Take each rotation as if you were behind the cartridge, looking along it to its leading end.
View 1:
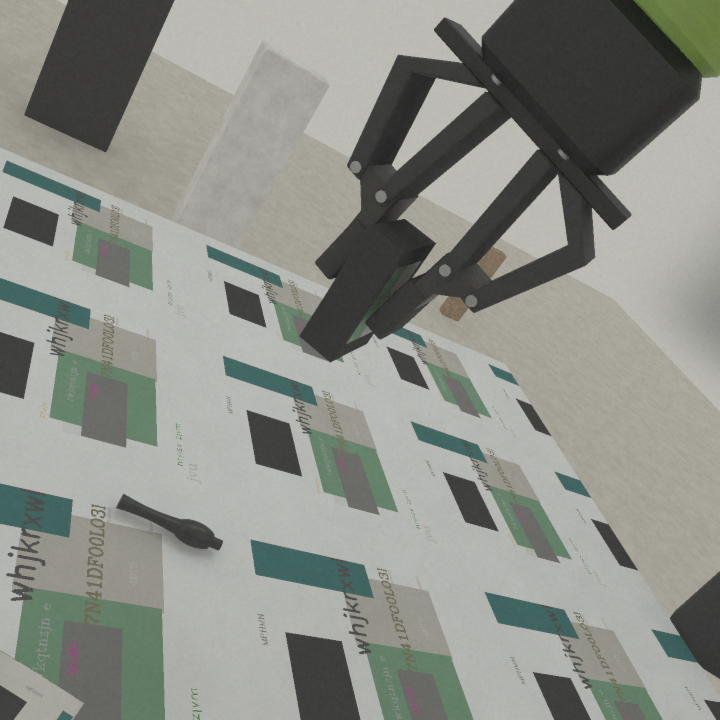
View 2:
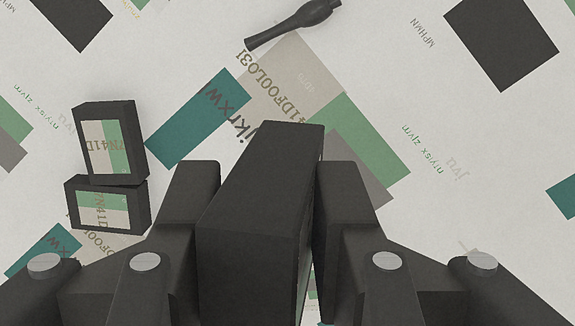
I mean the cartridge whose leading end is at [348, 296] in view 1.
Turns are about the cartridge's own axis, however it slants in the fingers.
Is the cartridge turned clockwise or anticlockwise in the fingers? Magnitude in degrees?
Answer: 11 degrees clockwise

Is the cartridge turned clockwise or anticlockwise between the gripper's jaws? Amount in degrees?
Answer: 11 degrees clockwise
